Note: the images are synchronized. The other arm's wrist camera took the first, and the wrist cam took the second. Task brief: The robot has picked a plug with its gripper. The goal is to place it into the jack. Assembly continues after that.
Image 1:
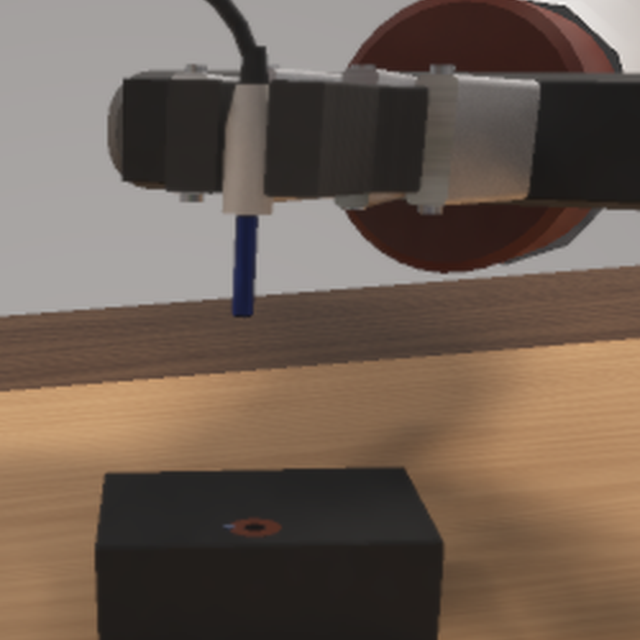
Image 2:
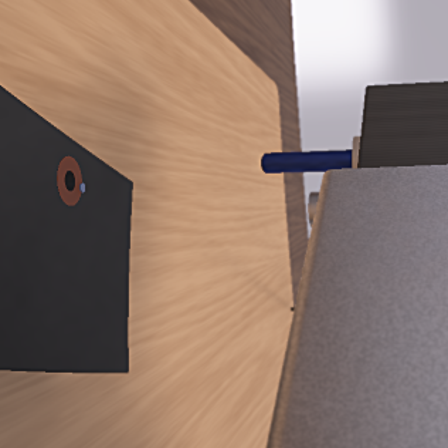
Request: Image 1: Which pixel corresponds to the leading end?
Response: (242, 317)
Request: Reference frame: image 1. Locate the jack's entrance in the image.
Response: (254, 527)
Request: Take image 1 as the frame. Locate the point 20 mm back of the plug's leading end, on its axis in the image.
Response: (247, 201)
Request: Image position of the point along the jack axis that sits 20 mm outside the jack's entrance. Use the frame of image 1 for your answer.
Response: (255, 427)
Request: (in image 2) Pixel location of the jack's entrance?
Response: (69, 180)
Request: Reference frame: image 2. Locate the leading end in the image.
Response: (262, 163)
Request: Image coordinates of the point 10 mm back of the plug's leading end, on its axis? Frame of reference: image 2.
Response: (313, 161)
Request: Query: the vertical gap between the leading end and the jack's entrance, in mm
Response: 41.1
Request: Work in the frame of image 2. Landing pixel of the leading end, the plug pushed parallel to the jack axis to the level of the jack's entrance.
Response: (77, 176)
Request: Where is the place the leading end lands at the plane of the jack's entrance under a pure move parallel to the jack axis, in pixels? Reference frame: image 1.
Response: (241, 531)
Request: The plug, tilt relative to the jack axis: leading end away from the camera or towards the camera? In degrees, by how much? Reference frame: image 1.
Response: 4° towards
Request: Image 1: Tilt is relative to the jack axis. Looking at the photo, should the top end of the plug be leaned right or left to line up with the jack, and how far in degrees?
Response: Left, 2°
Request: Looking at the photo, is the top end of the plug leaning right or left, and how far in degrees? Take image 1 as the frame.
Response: Right, 2°
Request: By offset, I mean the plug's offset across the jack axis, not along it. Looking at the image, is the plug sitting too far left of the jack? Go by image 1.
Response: Yes
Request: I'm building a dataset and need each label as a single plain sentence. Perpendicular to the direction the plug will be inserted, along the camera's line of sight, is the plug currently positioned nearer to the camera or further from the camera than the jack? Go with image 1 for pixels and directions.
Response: It is positioned nearer to the camera.
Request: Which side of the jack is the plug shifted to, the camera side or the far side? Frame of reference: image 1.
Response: The camera side, 2.1 mm.
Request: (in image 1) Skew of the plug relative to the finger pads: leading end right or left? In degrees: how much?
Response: 0°
